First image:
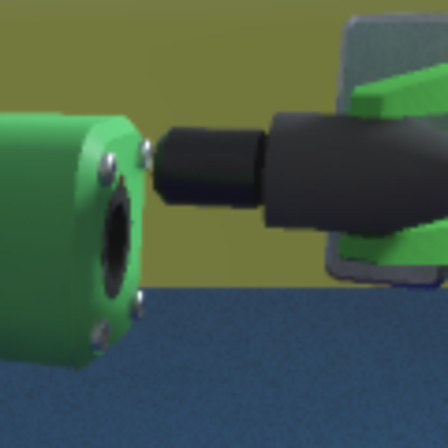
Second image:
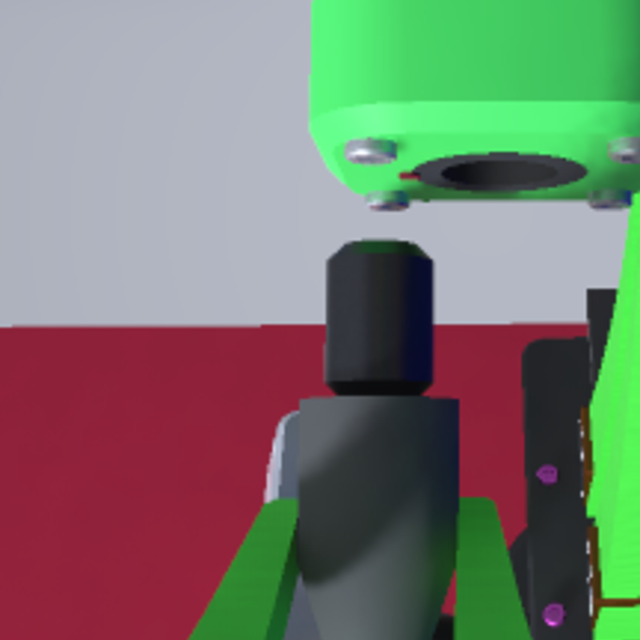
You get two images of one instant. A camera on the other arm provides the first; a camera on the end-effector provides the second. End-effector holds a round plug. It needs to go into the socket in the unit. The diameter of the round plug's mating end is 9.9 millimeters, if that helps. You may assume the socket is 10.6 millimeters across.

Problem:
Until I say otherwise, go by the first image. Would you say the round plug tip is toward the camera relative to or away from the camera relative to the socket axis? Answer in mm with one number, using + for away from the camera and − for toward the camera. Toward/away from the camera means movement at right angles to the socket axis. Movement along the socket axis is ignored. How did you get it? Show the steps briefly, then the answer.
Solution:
The first image: leading end at (158, 165), socket at (116, 241)
The second image: leading end at (380, 245), socket at (499, 173)
Let g be the gap along the axis, d the offset away from the first image's camera, and s the offset downward in the first image
s ≈ -10.2 mm
In the first image it looks 4.4 mm out along the axis: 0.97 g + 0.23 d + 0.01 s = 4.4
In the second image it looks 6.6 mm out along the axis: 0.98 g - 0.22 d + 0.03 s = 6.6
Solving: g = 5.9 mm, d = -5.2 mm
So: -5.2
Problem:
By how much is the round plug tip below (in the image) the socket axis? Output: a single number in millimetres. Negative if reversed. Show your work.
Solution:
Leading end at (158, 165), socket at (116, 241)
Gap along the axis ≈ 5.9 mm
Pushed straight in, it lands at (112, 163)
Its miss has a component of 77.8 px up in the image
Scale that way ≈ 7.59 px/mm
Offset = 77.8 / 7.59 = 10.3 mm
So: -10.3
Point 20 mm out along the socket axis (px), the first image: (271, 252)
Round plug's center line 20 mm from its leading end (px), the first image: (323, 172)
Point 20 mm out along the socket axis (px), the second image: (501, 398)
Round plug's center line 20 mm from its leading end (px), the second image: (378, 468)
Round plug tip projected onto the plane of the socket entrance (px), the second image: (381, 183)
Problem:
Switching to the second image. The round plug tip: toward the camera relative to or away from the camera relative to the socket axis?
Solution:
Away
